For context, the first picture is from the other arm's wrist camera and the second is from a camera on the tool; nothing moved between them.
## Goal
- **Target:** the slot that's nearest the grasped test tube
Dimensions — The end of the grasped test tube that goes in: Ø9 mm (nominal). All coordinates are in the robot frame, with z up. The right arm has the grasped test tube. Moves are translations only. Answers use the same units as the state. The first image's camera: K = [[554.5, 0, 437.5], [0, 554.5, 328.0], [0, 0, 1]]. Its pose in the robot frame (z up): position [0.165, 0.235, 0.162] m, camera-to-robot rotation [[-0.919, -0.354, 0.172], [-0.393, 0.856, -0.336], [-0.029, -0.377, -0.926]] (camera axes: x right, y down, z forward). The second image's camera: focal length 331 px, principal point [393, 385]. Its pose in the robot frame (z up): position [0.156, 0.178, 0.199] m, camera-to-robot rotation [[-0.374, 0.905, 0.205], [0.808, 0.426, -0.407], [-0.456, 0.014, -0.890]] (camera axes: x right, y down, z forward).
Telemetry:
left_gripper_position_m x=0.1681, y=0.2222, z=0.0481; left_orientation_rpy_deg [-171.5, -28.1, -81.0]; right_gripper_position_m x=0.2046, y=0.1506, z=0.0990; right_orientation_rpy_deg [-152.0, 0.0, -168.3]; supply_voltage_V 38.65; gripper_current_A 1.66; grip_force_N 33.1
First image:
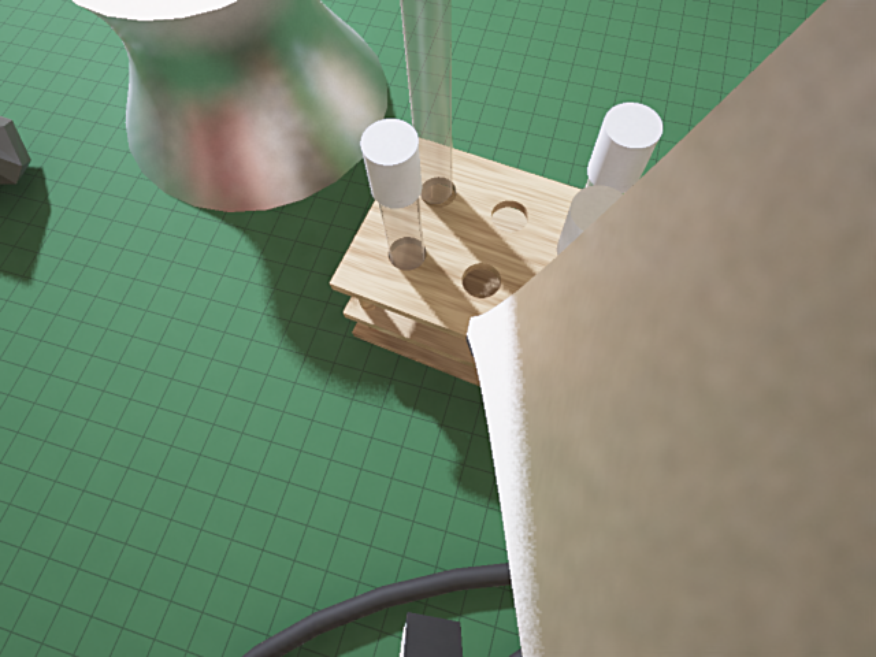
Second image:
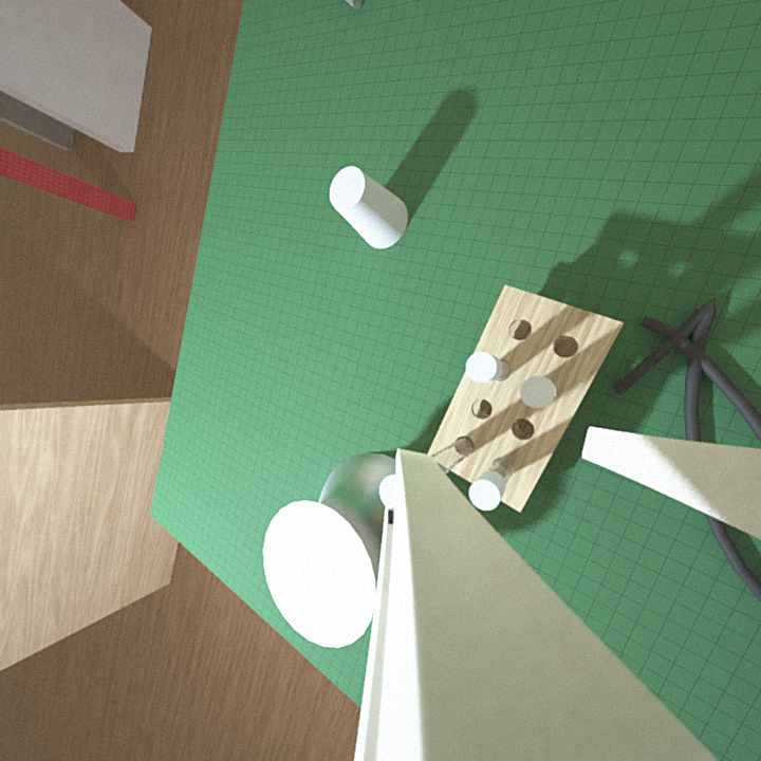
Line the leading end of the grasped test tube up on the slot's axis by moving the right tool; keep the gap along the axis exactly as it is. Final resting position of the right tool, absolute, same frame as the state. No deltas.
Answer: x=0.2039, y=0.1504, z=0.0990
